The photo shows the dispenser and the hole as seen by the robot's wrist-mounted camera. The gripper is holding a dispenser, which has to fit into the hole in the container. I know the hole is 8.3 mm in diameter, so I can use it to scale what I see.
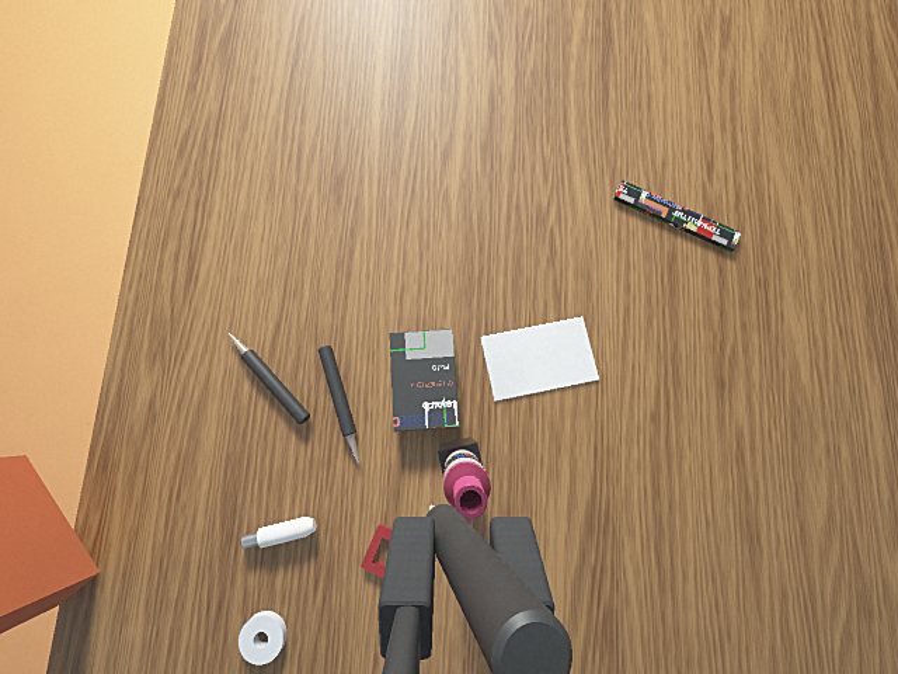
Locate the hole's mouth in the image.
[471, 501]
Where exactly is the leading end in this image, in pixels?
[431, 507]
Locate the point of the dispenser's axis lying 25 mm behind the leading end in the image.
[443, 525]
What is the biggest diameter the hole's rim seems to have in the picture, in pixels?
24 px
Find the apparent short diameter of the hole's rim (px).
22 px
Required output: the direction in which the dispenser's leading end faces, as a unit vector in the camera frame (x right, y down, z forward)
[-0.18, 0.18, 0.97]
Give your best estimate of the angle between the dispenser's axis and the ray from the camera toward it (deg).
13.8 deg
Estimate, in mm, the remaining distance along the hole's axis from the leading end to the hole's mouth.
Unclear when looking along the axis: about 1 to 19 mm. A side view would settle it.
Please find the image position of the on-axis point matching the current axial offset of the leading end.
[472, 507]
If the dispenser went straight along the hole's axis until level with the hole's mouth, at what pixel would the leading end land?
[432, 501]
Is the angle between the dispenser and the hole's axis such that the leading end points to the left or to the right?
Left
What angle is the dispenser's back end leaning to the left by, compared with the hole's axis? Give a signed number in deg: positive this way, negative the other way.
-10.3
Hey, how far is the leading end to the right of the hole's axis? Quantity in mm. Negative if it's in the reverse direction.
-14.0
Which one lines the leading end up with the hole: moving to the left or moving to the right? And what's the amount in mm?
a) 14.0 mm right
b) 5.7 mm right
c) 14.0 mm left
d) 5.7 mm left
a
